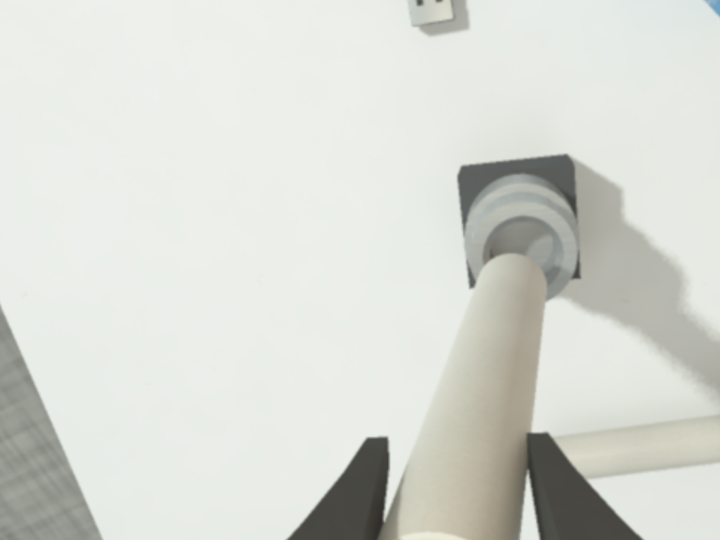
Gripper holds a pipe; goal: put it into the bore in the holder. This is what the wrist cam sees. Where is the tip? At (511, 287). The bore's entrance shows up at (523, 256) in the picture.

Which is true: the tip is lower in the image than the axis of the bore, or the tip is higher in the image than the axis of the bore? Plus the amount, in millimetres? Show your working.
Tip at (511, 287), bore at (523, 256)
Gap along the axis ≈ 12.5 mm
Pushed straight in, it lands at (511, 273)
Its miss has a component of 17.3 px toward the bottom of the picture
Scale that way ≈ 4.08 px/mm
Offset = 17.3 / 4.08 = 4.2 mm
Final answer: 4.2 mm lower

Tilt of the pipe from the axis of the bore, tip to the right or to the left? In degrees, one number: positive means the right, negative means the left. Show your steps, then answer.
Tip at (511, 287)
50 mm back along its center line: (489, 379)
If it were straight, that would be at (515, 370)
The difference has a component of 25.7 px to the left
At about 6.04 px/mm, that's 25.7 / 6.04 = 4.3 mm
Its tail end leans asin(4.3 / 50) = 5° that way, so its tip points to the right
Final answer: +5

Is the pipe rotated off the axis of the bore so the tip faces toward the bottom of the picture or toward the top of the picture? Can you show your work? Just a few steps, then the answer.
Tip at (511, 287)
50 mm back along its center line: (489, 379)
If it were straight, that would be at (515, 370)
The difference has a component of 10.2 px toward the bottom of the picture
At about 5.57 px/mm, that's 10.2 / 5.57 = 1.8 mm
Its tail end leans asin(1.8 / 50) = 2° that way, so its tip points toward the top of the picture
Final answer: Up

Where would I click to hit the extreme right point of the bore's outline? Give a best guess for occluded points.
(556, 256)

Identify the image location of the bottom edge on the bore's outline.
(521, 288)

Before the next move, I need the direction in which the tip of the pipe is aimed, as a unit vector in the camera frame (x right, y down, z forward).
[0.14, -0.41, 0.90]

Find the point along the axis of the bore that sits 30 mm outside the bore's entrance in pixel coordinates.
(526, 291)
